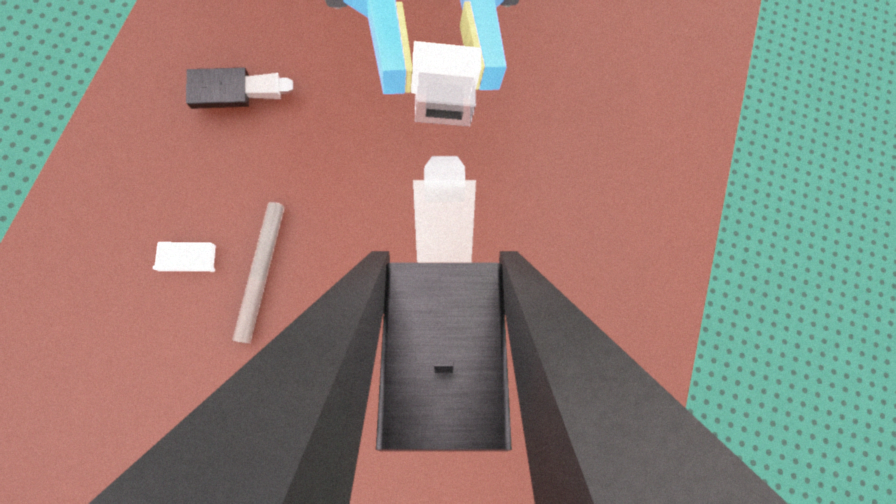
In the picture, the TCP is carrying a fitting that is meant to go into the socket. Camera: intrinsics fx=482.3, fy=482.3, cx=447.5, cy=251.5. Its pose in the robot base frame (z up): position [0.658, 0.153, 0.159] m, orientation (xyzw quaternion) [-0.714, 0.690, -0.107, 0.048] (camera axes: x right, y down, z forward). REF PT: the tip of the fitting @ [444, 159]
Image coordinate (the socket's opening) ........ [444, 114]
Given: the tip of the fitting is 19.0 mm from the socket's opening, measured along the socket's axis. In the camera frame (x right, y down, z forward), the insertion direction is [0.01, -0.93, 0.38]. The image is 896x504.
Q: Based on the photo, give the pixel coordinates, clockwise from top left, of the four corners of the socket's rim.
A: [426, 108], [463, 111], [461, 120], [425, 117]
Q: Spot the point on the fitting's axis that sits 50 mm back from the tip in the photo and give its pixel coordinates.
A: [444, 320]
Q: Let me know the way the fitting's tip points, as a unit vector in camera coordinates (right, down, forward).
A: [0.00, -0.91, 0.42]
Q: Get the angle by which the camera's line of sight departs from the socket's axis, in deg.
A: 52°
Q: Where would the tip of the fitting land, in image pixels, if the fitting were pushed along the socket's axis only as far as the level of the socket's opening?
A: [445, 107]
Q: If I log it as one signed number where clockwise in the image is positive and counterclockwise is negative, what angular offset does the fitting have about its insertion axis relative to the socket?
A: -7°
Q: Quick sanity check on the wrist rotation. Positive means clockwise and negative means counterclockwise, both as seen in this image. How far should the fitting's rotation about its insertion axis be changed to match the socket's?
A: 7°
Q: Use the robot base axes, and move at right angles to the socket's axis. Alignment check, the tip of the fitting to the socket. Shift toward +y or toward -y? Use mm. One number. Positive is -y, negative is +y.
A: -0.1
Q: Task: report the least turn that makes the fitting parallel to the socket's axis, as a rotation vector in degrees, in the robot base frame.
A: [0, -2, 0]
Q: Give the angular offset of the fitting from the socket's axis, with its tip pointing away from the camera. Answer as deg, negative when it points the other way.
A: 2
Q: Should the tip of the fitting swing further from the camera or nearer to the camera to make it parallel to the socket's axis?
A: Nearer
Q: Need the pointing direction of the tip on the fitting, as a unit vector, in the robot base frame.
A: [0.98, 0.01, -0.21]
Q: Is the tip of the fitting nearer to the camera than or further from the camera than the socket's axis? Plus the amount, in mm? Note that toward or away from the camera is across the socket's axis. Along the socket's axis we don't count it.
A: Nearer, 3.3 mm
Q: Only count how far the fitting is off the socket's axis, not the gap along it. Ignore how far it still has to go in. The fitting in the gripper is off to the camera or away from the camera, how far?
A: To the camera, 3.3 mm.
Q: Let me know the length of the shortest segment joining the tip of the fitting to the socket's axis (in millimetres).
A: 3.3 mm
